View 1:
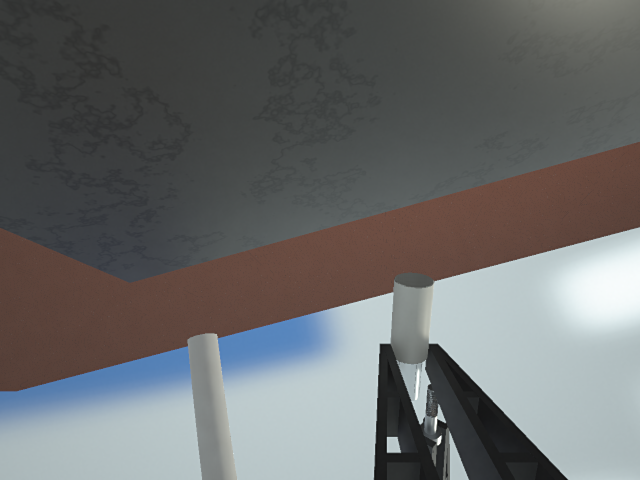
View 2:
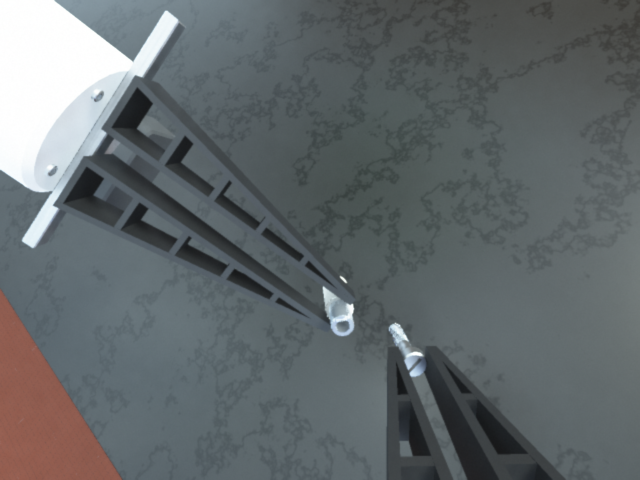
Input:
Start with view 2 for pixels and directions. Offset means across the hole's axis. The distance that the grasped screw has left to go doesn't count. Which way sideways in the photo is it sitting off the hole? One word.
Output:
right
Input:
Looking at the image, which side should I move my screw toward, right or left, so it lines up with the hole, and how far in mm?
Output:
Left, 20 mm
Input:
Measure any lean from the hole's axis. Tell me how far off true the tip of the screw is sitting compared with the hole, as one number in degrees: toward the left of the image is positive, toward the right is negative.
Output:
2°
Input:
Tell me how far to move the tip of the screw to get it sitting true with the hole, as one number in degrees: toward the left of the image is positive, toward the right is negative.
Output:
-2°
